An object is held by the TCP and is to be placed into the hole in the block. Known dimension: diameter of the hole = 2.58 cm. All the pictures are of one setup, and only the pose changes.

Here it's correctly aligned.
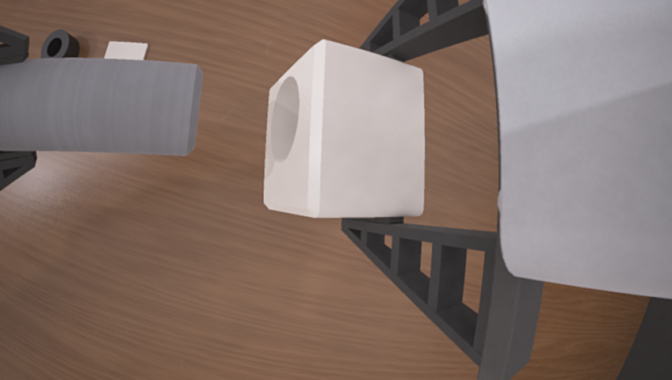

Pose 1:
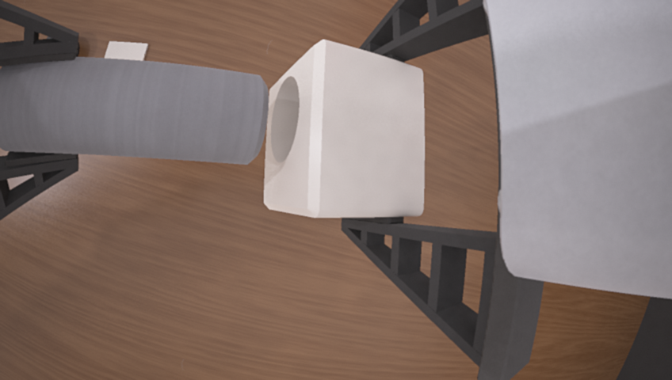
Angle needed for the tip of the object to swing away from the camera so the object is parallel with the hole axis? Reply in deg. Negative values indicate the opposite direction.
-0.5

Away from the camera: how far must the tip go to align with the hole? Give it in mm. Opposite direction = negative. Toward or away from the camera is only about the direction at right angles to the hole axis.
2.3
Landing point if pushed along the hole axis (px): [285, 123]

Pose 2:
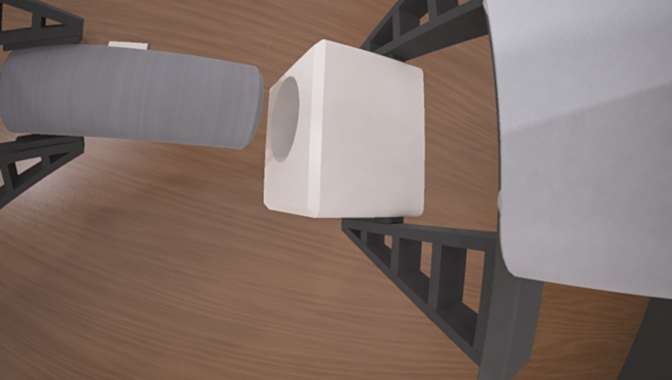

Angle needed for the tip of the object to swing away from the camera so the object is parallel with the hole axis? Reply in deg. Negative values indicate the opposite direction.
-2.7

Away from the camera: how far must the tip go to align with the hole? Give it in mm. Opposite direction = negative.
-4.6
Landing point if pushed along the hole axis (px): [279, 111]

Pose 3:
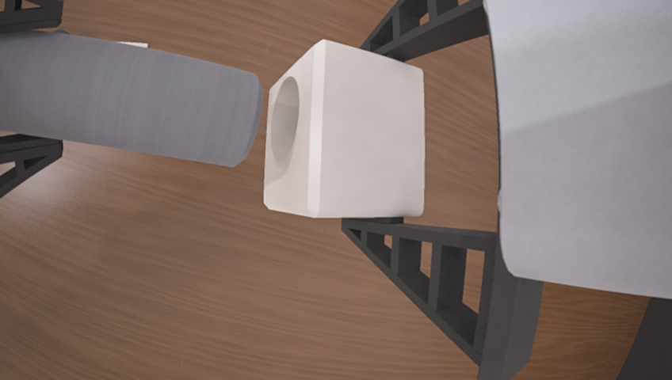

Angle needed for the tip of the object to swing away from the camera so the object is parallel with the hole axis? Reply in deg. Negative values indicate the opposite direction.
-3.4

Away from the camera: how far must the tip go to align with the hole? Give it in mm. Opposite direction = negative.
6.6
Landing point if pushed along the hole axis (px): [289, 125]

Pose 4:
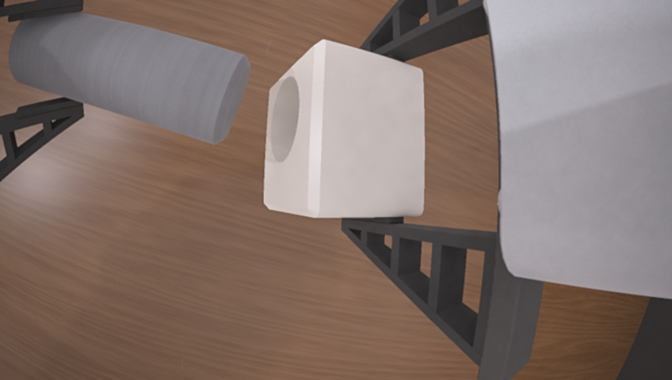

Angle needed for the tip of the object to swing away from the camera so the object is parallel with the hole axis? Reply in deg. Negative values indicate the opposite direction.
14.7

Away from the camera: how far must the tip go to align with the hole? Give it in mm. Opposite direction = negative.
4.6
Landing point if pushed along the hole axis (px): [289, 108]

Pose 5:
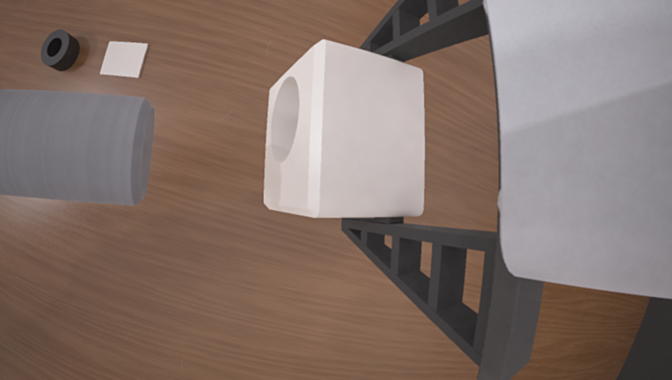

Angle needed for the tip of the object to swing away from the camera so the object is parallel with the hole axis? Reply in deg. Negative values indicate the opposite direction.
-0.4

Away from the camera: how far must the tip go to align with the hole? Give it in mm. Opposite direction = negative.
12.2
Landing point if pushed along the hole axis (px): [292, 160]

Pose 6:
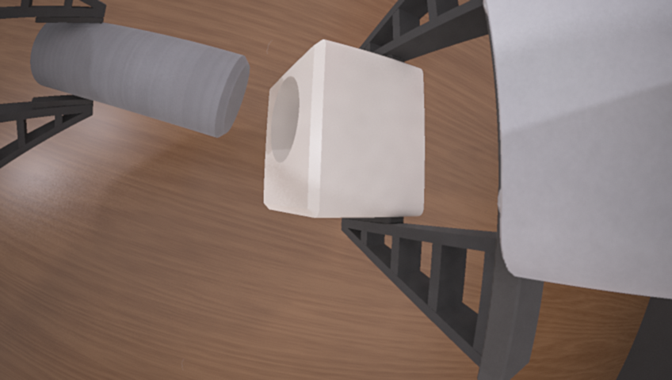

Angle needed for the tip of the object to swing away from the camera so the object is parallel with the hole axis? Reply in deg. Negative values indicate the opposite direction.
18.5

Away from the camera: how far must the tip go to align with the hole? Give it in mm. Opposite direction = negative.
-3.4
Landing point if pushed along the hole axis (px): [282, 104]

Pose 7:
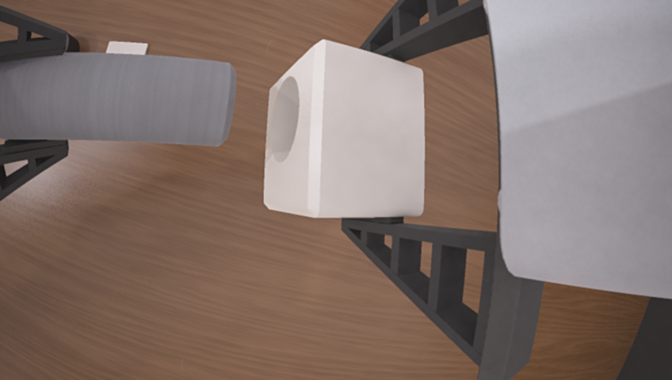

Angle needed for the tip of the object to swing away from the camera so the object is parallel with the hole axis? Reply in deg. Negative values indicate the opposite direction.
0.0

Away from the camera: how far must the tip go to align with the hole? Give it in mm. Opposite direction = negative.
-6.5
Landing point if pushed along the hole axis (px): [278, 110]
